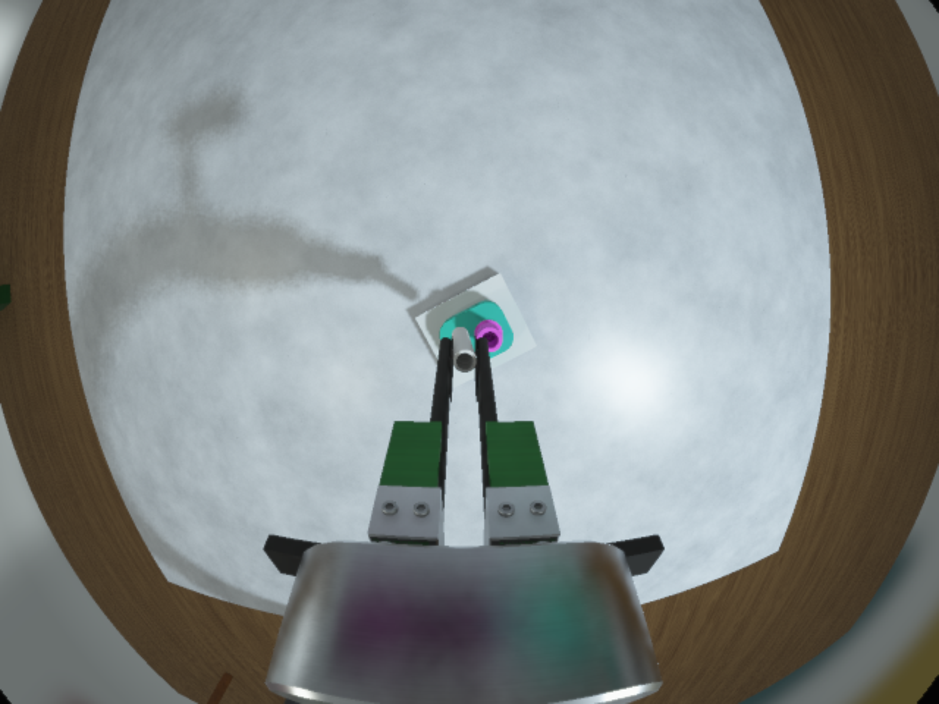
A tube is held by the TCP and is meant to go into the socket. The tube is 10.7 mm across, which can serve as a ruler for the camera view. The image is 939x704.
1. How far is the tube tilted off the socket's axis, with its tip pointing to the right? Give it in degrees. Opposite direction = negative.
-4
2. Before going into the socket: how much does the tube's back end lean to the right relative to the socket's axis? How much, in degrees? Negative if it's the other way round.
4
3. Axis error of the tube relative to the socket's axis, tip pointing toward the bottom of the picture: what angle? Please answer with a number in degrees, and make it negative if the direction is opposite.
0
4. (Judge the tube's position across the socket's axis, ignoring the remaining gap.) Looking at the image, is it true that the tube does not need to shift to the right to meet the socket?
No
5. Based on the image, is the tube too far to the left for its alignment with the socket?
Yes
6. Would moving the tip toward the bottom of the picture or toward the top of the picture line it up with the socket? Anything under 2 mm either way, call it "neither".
Down
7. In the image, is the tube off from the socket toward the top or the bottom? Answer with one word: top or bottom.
top
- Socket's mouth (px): (489, 340)
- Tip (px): (460, 334)
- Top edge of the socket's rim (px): (489, 331)
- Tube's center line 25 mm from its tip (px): (461, 341)
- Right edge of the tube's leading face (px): (468, 334)
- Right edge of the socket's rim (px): (498, 340)
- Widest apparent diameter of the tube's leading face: 16 px
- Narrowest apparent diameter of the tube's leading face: 16 px
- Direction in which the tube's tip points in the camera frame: [-0.04, -0.18, 0.98]
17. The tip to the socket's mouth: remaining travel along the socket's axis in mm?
Unclear from nearly end-on: about 0 to 17 mm. A look from the side would help.
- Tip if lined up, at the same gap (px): (489, 340)
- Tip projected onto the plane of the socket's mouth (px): (460, 334)
